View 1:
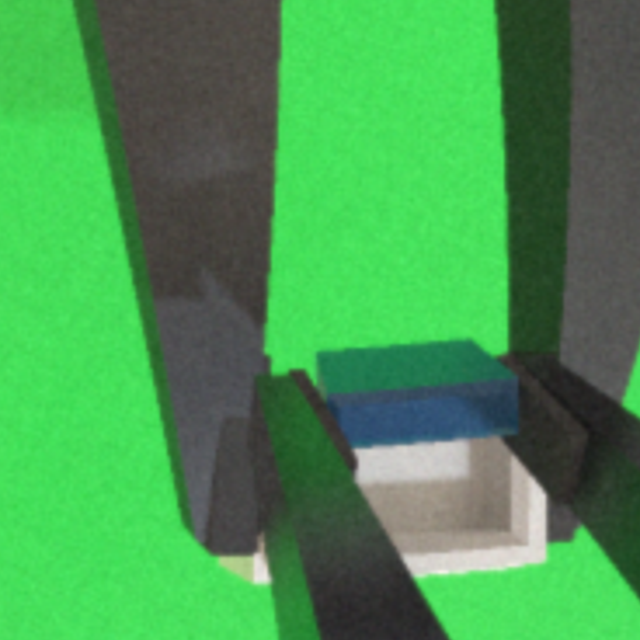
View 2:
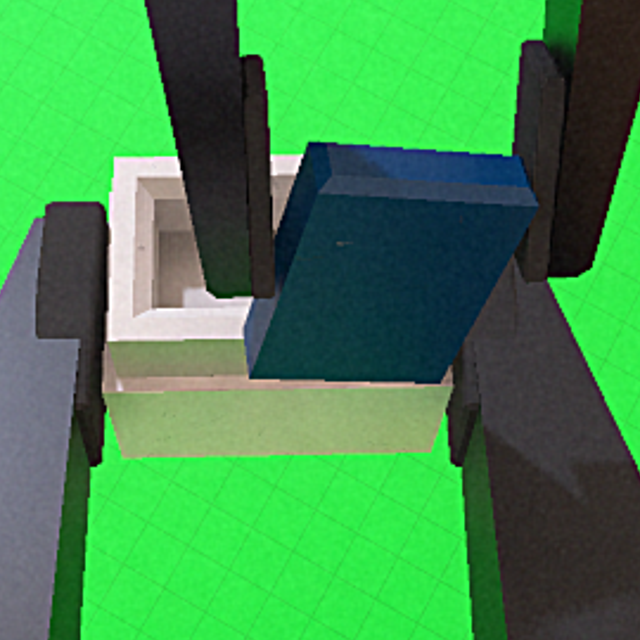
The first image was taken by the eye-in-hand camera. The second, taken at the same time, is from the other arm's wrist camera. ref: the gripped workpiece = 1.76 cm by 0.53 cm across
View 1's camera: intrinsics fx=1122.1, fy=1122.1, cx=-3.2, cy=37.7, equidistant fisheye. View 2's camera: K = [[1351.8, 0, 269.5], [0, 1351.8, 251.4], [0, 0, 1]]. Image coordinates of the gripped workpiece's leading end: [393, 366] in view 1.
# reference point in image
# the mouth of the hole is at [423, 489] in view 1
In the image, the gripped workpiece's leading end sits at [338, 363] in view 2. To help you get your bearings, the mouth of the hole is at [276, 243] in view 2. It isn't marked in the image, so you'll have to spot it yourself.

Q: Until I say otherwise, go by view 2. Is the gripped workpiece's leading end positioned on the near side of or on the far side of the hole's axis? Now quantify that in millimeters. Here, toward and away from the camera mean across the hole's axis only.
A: 13.5 mm to the near side
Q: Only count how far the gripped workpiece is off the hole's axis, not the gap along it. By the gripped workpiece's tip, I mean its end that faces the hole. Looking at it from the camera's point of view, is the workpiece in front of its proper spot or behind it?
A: front
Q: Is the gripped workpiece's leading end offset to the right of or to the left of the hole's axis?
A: right
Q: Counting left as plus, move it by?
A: 6.5 mm
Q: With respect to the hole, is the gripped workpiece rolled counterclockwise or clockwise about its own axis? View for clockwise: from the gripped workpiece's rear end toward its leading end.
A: counterclockwise
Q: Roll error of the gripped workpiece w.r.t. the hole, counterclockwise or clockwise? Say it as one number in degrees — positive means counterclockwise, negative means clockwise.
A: 4
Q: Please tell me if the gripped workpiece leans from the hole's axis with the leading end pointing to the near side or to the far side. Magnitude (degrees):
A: 15° to the near side
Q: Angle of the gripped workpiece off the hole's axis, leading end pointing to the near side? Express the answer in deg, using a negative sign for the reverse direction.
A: 15
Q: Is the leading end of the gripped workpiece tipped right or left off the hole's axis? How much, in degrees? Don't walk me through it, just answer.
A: 12° left
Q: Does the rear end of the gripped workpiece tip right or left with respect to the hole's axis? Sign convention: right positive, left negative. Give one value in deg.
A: 12
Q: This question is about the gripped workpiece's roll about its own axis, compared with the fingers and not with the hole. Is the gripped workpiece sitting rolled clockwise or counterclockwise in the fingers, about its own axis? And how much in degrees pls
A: 3° counterclockwise
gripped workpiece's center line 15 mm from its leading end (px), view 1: [409, 393]
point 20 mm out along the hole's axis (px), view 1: [496, 495]
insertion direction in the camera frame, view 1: [0.00, 0.34, 0.94]
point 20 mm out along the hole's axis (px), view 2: [278, 136]
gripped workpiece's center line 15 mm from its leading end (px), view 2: [386, 257]
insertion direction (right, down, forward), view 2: [0.00, 0.44, 0.90]
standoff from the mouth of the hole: 3.9 mm
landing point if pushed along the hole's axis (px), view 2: [336, 378]
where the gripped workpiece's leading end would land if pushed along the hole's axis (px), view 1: [381, 369]
